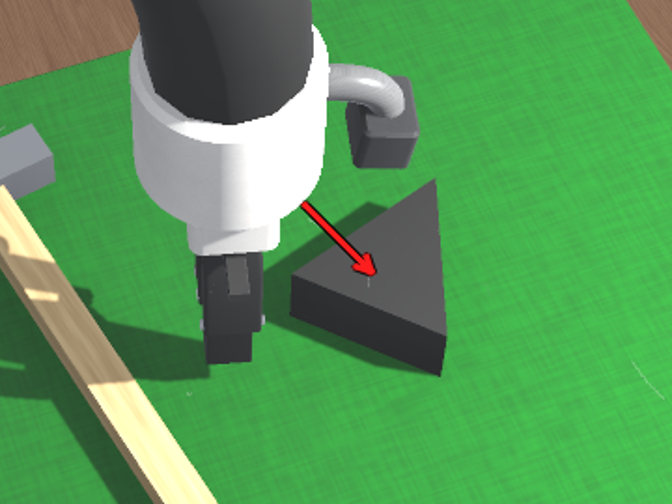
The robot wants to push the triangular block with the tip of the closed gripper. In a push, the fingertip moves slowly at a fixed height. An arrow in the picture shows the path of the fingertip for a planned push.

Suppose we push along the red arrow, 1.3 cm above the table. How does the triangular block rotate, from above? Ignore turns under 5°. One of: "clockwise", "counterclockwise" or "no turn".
no turn
